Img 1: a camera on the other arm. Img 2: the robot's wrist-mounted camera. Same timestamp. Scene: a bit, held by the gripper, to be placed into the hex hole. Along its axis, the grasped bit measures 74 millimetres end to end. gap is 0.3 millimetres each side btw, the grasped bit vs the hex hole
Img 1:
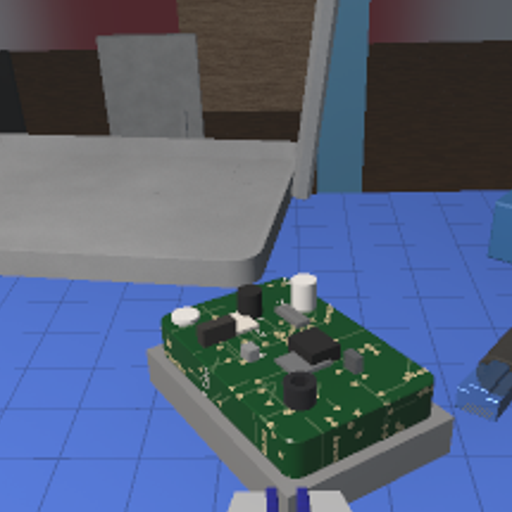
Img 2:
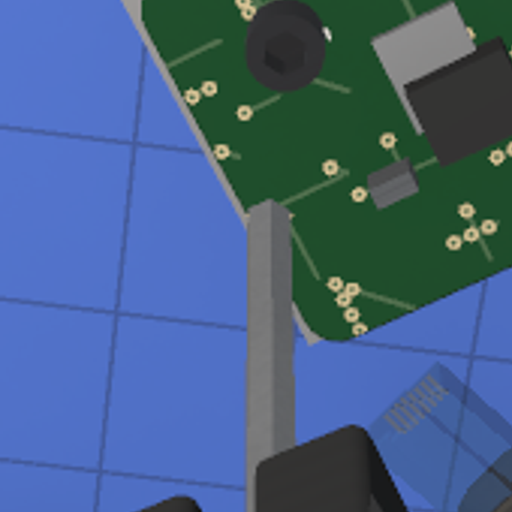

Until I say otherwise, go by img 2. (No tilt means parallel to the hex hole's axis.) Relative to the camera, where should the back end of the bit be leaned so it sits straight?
Toward the camera
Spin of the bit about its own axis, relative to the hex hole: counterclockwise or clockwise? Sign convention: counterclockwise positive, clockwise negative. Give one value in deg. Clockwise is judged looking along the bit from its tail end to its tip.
-2
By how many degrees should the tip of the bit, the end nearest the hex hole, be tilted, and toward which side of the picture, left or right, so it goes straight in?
2° to the right
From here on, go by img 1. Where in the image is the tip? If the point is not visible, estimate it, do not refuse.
(300, 196)
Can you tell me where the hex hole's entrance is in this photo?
(299, 380)
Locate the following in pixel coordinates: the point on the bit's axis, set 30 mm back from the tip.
(324, 27)
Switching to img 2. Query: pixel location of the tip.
(268, 218)
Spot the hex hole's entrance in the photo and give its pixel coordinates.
(285, 53)
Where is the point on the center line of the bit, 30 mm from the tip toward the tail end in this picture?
(270, 427)
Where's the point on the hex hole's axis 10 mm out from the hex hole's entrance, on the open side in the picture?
(283, 85)
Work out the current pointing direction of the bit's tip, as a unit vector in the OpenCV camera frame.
[0.00, -0.56, 0.83]
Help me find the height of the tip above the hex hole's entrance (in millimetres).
43.9 mm
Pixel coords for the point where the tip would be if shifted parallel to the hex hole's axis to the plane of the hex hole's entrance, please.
(277, 56)
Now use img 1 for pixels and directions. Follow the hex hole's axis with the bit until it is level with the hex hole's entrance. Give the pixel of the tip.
(301, 382)
